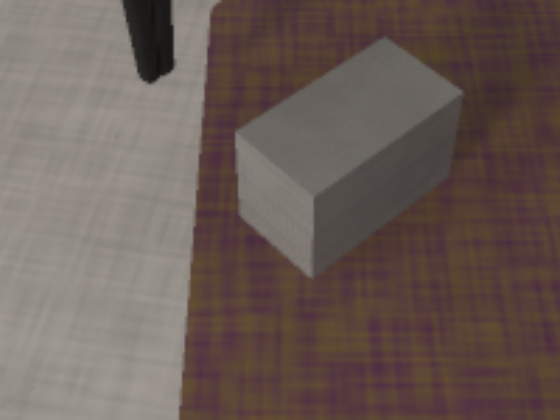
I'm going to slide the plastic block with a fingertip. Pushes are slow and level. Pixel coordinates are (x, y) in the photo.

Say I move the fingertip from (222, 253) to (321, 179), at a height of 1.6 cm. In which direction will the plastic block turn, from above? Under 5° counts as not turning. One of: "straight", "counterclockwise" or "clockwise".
straight

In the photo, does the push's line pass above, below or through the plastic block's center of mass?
Through it

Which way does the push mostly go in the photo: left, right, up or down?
right
